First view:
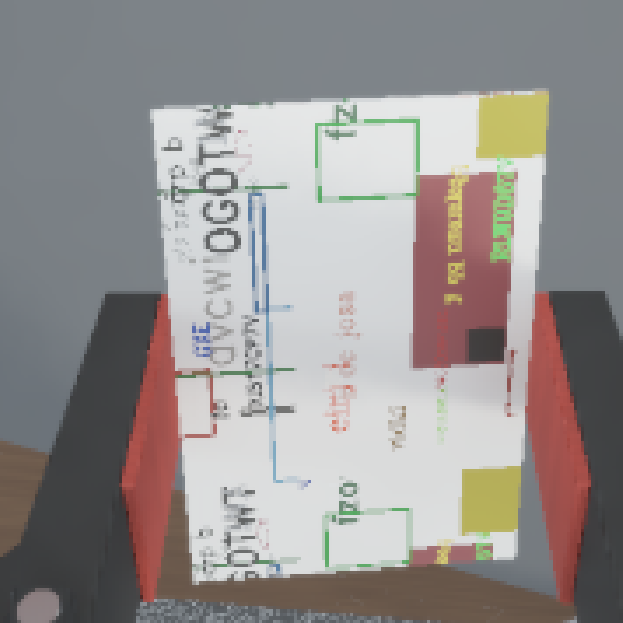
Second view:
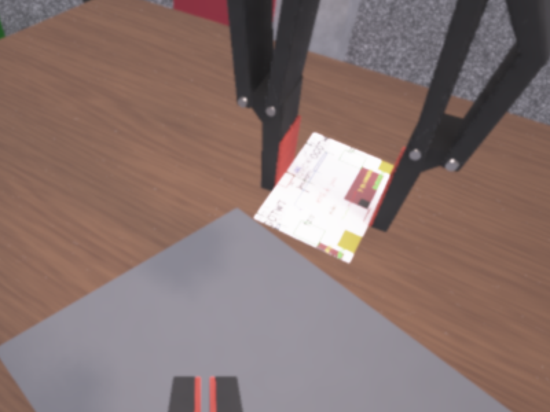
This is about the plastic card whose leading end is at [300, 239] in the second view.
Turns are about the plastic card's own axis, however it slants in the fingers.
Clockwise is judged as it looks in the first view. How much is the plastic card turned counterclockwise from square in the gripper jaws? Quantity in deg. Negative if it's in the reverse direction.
6
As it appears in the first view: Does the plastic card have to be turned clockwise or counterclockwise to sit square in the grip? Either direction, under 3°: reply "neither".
Clockwise
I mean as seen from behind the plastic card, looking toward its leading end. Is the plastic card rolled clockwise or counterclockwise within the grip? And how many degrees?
Counterclockwise, 6°
